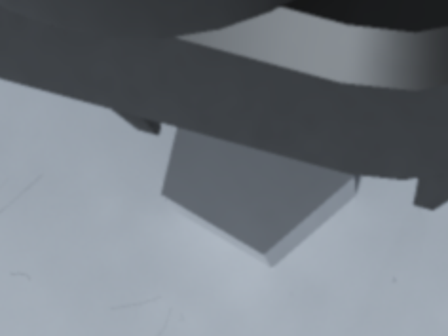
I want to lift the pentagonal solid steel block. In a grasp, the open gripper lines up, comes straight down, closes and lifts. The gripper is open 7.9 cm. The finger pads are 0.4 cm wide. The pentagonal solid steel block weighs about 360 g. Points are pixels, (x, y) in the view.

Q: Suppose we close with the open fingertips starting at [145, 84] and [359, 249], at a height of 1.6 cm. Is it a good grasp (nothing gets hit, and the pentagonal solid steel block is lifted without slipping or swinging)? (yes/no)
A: yes
